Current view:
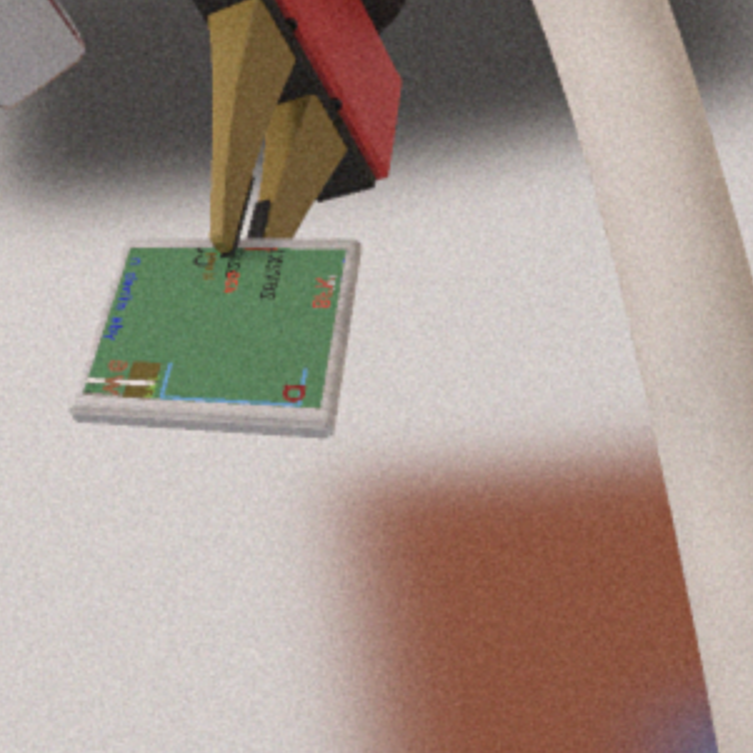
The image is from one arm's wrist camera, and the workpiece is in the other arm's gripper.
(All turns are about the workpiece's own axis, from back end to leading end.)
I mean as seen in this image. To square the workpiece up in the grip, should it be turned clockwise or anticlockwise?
anticlockwise
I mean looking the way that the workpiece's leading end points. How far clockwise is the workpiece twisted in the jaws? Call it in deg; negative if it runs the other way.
-18.9
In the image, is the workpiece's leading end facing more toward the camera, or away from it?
toward
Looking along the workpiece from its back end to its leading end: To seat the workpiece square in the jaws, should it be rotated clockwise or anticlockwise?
clockwise
